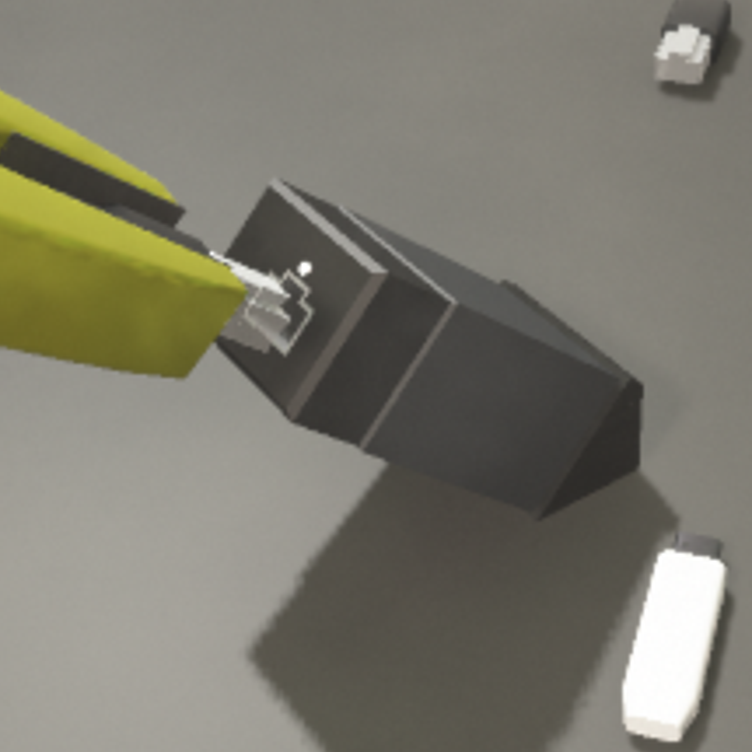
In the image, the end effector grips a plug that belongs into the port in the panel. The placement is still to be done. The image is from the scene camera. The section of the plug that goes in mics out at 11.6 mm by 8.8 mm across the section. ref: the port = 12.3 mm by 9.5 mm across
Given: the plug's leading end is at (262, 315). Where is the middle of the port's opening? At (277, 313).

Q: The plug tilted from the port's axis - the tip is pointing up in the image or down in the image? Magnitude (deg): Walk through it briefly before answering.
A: Tip at (262, 315)
10 mm back along its center line: (218, 297)
If it were straight, that would be at (218, 297)
The difference has a component of 0.0 px up in the image
At about 6.5 px/mm, that's 0.0 / 6.5 = 0.0 mm
Its tail end leans asin(0.0 / 10) = 0° that way
Answer: 0°
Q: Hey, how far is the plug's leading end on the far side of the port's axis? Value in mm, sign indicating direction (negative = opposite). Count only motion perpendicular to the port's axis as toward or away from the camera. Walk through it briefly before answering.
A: Tip at (262, 315), port at (277, 313)
Gap along the axis ≈ 7.6 mm
Pushed straight in, it lands at (294, 328)
Its miss has a component of 21.2 px toward the camera
Scale that way ≈ 4.23 px/mm
Offset = 21.2 / 4.23 = 5.0 mm
Answer: -5.0
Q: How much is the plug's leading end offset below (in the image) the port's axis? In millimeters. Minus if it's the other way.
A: 1.4
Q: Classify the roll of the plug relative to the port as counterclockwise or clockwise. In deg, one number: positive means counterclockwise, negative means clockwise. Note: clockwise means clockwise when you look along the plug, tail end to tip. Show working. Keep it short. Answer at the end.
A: Across its tip, its midline runs from (246, 337) to (278, 294)
Matched to the port, that would run from (247, 338) to (277, 292)
So it's rolled about 5° clockwise
Answer: -5
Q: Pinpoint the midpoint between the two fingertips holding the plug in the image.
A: (177, 280)
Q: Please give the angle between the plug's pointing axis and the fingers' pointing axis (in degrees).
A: 0°
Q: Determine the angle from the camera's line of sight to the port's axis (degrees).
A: 47°
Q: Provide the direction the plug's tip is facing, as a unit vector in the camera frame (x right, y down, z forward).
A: [0.64, 0.36, 0.68]
